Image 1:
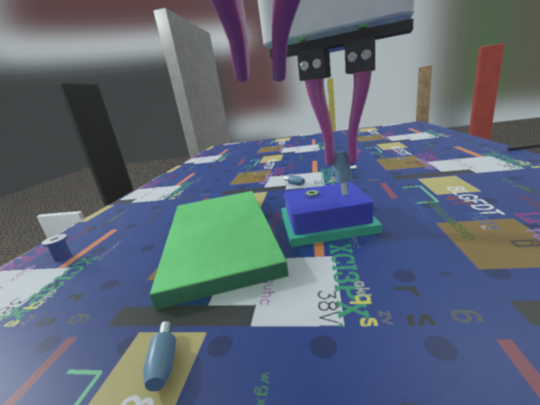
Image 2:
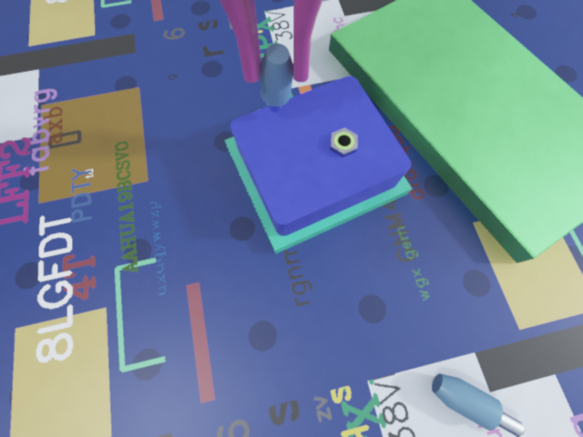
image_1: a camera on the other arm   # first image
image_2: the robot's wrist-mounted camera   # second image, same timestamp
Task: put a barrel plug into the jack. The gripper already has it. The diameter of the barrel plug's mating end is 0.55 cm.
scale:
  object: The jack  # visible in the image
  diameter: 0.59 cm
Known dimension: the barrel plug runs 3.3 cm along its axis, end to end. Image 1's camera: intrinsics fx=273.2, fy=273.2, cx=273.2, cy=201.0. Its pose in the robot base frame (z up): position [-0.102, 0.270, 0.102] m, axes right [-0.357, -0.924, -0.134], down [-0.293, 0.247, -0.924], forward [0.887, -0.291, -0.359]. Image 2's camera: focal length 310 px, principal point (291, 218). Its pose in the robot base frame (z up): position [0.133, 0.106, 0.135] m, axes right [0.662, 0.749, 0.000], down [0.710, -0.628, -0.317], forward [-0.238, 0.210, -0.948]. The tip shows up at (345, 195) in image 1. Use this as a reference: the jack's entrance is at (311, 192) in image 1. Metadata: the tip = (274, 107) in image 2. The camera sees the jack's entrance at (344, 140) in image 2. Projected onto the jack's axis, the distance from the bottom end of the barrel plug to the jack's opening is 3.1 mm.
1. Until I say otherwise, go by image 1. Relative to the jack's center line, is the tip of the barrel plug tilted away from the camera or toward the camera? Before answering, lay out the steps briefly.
If it were straight, the barrel plug would be seen about 69° from end-on
It's seen about 78° from end-on
Its top leans 78 - 69 = 9° away from the camera, so its tip points toward the camera
Answer: toward

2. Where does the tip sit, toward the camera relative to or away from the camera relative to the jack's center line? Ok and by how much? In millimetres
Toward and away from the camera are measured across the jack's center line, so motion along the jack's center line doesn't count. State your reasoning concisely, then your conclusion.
Image 1: tip at (345, 195), jack at (311, 192)
Image 2: tip at (274, 107), jack at (344, 140)
Let g be the gap along the axis, d the offset away from image 1's camera, and s the offset to the right in image 1
s ≈ 26.0 mm
In image 1 it looks -4.4 mm out along the axis: 0.94 g + 0.34 d - 0.02 s = -4.4
In image 2 it looks 5.9 mm out along the axis: 0.56 g - 0.73 d - 0.39 s = 5.9
Solving: g = 3.0 mm, d = -19.7 mm
Answer: toward, 19.7 mm

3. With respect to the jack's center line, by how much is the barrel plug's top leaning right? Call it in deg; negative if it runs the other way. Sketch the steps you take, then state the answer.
Tip at (345, 195)
30 mm back along its center line: (341, 155)
If it were straight, that would be at (343, 156)
The difference has a component of 2.2 px left
At about 1.42 px/mm, that's 2.2 / 1.42 = 1.5 mm
Its top leans asin(1.5 / 30) = 3° that way, so its tip points right
Answer: -3

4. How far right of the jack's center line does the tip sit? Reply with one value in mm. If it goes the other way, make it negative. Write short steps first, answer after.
Tip at (345, 195), jack at (311, 192)
Gap along the axis ≈ 3.1 mm
Pushed straight in, it lands at (345, 199)
Its miss has a component of 33.0 px right
Scale that way ≈ 1.27 px/mm
Offset = 33.0 / 1.27 = 26.0 mm
Answer: 26.0

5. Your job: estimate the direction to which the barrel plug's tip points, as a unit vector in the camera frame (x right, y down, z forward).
[0.16, 0.97, 0.20]

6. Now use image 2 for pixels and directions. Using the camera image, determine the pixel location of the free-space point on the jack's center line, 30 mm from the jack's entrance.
(359, 90)

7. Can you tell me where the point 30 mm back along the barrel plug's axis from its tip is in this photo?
(277, 59)

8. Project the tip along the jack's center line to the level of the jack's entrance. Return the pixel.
(275, 112)

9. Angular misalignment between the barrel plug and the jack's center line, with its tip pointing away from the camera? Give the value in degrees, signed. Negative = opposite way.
8
